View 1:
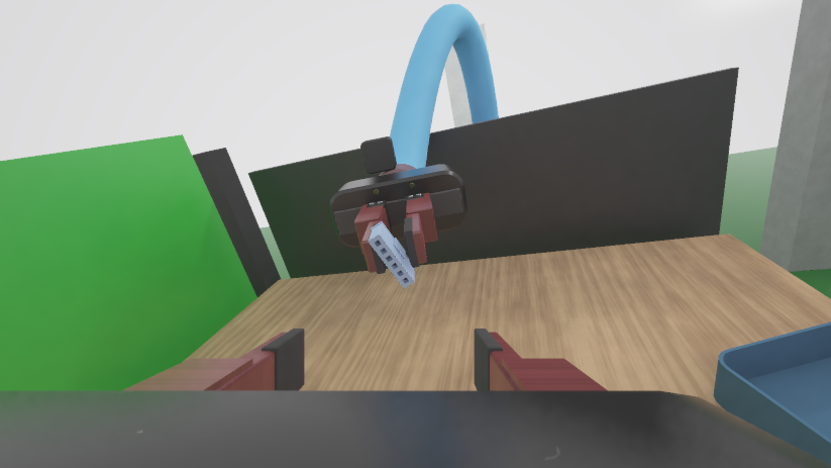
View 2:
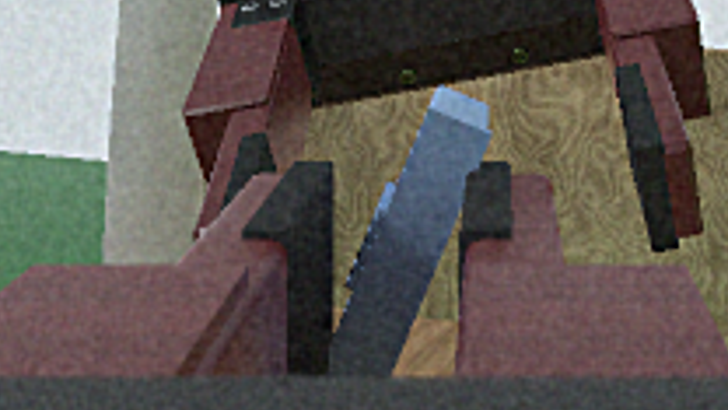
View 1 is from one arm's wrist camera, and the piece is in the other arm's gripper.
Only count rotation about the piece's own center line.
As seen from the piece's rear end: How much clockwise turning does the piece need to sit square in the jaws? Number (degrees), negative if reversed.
-23

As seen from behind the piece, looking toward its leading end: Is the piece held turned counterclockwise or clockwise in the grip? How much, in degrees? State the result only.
clockwise, 23°

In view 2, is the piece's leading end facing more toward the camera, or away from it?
away
